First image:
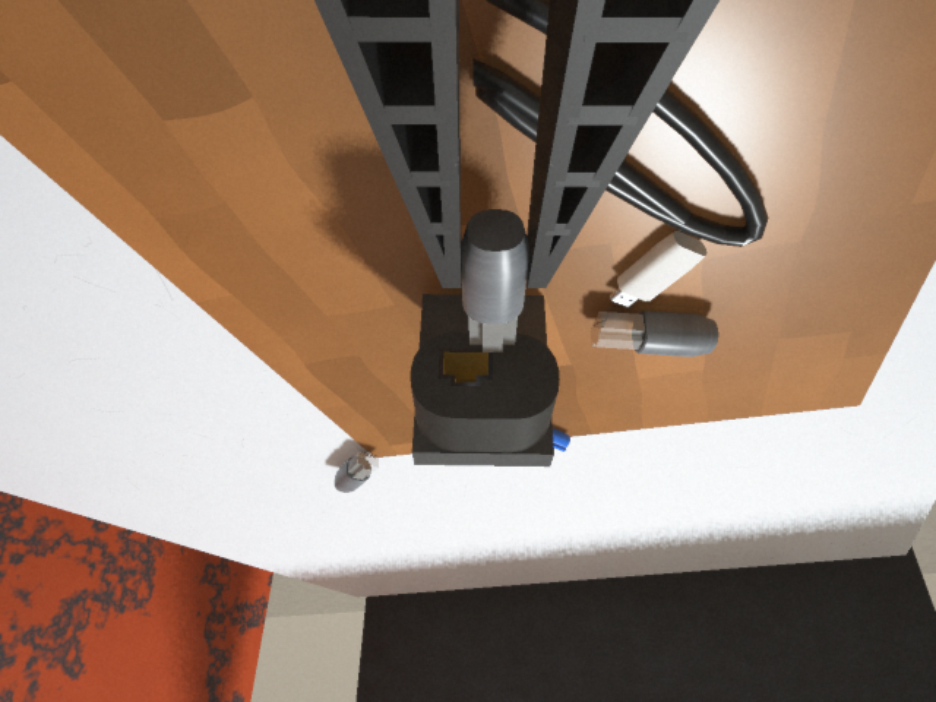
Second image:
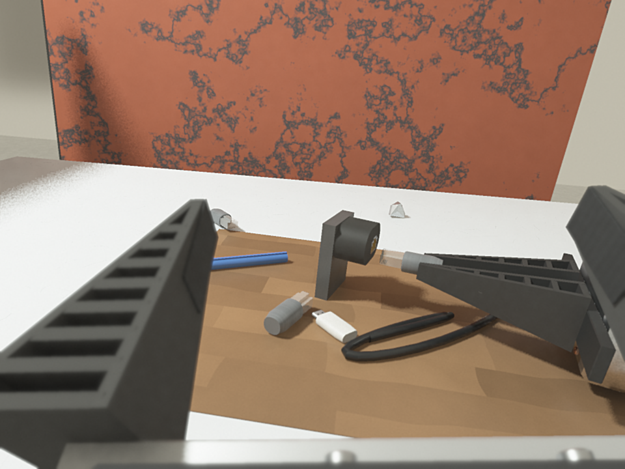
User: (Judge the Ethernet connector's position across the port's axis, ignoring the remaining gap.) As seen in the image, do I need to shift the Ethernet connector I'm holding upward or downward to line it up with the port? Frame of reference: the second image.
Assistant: upward

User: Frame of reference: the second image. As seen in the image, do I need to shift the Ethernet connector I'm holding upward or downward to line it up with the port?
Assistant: upward

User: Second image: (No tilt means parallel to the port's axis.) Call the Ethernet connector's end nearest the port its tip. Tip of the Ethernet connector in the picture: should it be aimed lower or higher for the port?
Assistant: higher

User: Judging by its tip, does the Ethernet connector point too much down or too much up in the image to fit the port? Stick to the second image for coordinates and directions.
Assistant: down

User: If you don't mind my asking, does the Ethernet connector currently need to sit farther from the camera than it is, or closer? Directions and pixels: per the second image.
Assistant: farther

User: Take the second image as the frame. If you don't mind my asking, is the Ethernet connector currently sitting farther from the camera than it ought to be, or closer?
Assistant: closer
